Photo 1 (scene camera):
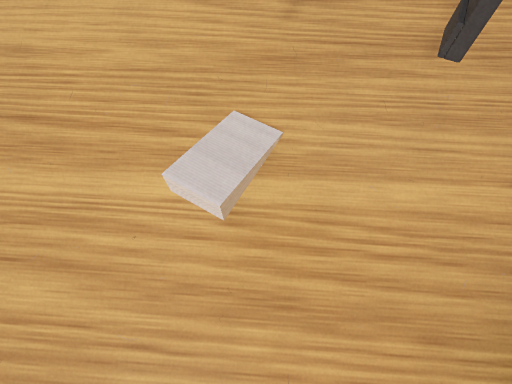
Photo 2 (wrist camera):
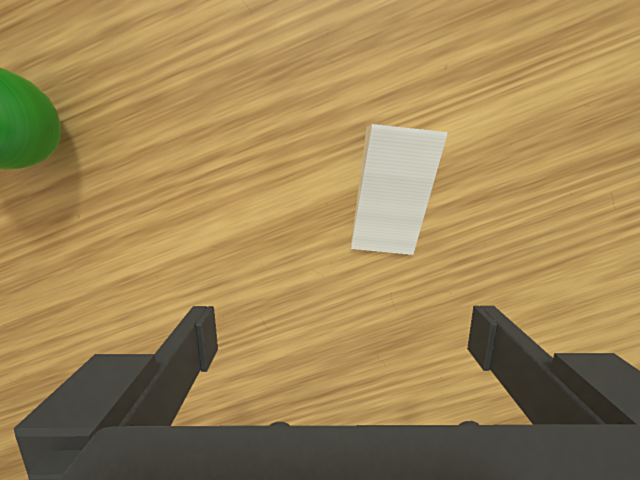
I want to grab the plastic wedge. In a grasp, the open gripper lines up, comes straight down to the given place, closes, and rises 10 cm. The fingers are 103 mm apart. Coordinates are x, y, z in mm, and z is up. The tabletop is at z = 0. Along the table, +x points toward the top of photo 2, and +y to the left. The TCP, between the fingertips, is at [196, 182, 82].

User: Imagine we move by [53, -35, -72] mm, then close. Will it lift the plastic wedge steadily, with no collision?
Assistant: Yes.

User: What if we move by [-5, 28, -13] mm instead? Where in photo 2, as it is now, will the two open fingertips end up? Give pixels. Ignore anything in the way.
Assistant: [164, 322] and [393, 322]

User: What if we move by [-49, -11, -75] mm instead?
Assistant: [273, 332] and [426, 332]

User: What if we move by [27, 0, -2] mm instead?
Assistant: [212, 264] and [475, 263]
